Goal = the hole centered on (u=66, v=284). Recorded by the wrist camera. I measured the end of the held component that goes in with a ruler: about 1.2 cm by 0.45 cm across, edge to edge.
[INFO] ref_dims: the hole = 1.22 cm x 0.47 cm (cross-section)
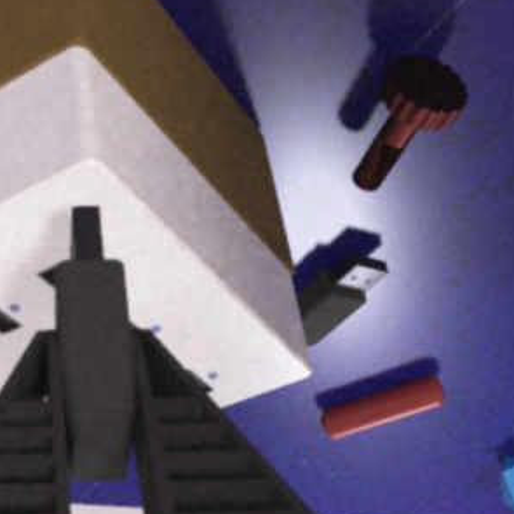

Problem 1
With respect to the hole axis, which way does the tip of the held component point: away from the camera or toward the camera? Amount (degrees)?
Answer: 5° away
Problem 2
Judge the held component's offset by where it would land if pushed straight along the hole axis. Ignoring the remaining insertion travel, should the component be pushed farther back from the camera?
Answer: Yes.
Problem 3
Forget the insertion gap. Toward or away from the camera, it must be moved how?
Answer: Away from the camera
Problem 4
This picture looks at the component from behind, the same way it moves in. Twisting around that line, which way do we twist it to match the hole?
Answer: Counterclockwise.
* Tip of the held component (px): (84, 230)
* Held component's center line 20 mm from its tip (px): (91, 327)
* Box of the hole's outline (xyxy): [37, 264, 94, 302]
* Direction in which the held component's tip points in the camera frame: [-0.02, -0.80, 0.60]
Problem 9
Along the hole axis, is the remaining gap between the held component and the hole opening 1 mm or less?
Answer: No
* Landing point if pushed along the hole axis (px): (80, 193)
